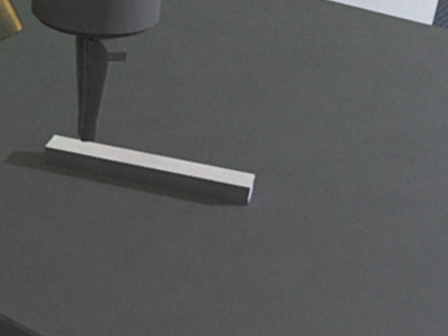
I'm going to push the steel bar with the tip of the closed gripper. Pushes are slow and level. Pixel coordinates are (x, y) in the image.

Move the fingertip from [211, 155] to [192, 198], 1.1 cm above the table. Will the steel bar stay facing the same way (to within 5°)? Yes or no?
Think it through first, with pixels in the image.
In the image, it goes mostly down.
The center of mass is at [147, 169]. Projected to the push's height, it's at [148, 165].
The push's line passes right of the center of mass.
Pushing down, right of the center of mass, turns it clockwise.
Answer: No
